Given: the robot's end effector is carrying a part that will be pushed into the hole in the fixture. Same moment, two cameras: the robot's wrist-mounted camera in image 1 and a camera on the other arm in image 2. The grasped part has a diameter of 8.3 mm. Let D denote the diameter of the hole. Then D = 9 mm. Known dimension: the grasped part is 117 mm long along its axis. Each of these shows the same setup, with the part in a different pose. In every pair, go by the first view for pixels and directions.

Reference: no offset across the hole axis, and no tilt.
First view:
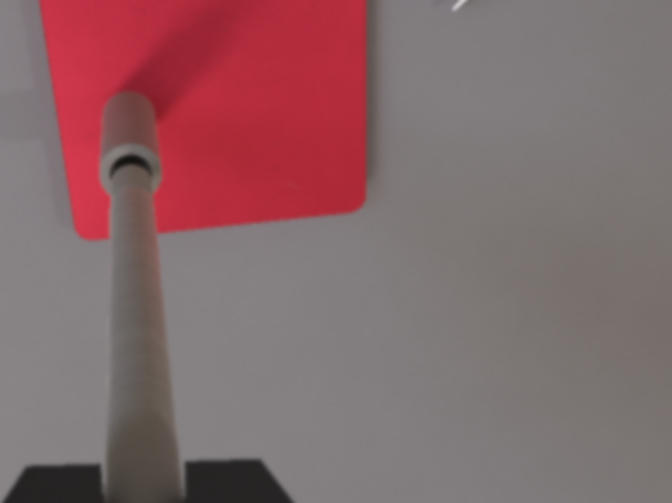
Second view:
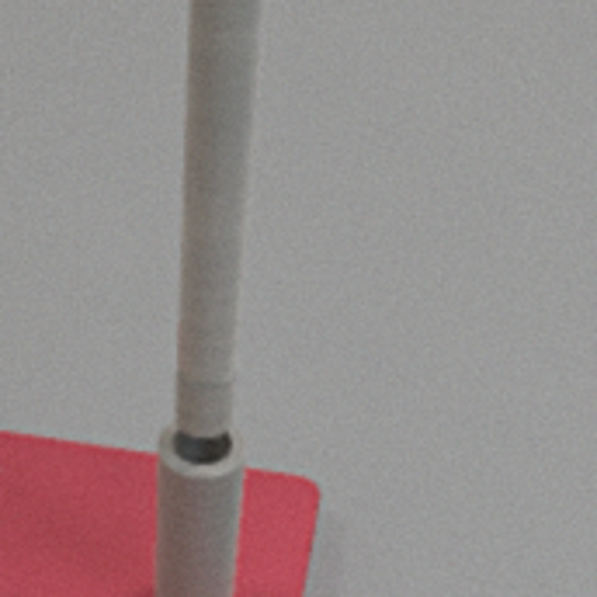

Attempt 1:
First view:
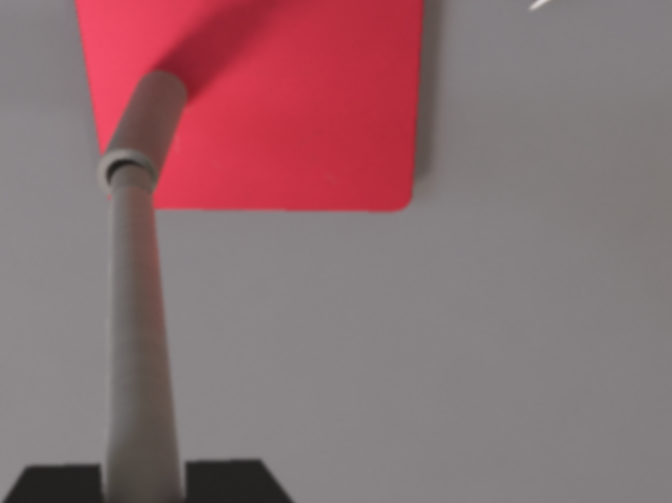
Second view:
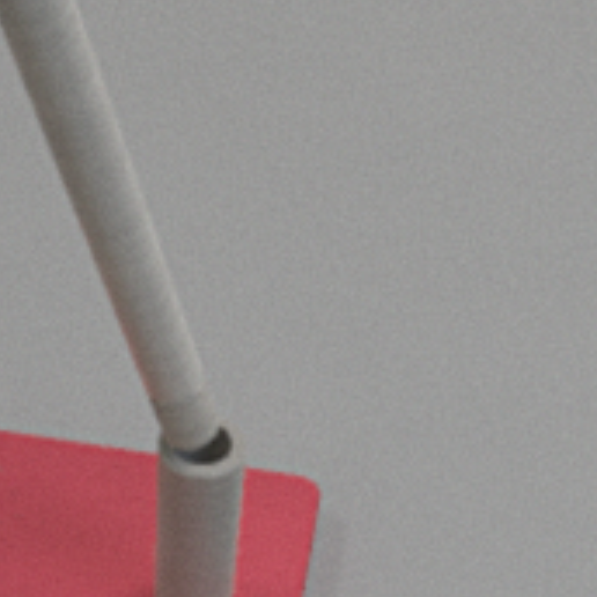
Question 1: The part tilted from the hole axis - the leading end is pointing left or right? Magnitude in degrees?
left, 9.0 degrees
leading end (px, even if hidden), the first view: (131, 182)
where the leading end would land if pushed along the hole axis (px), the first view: (133, 176)

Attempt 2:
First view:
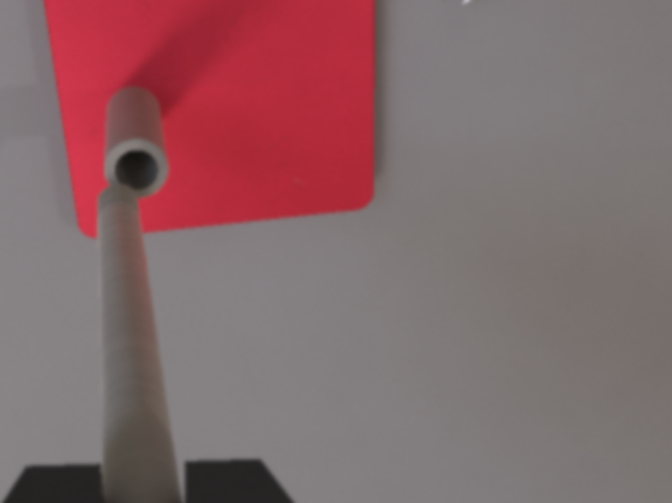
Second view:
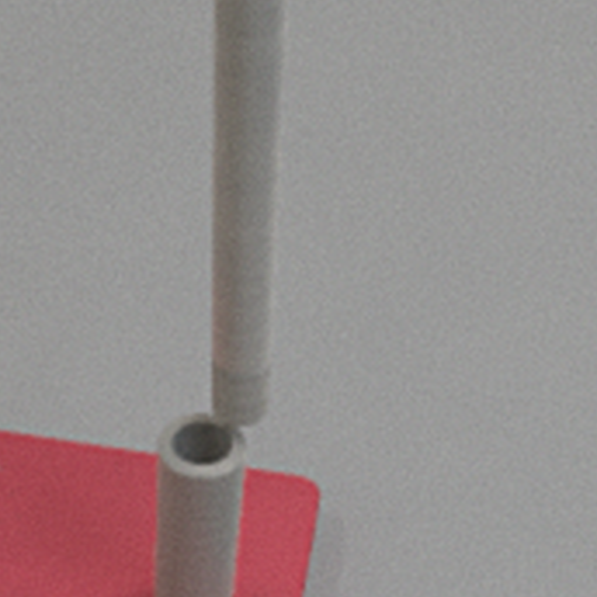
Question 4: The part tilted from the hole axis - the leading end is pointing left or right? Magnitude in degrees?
left, 1.8 degrees
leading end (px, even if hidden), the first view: (117, 201)
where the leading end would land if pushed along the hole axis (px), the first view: (117, 196)
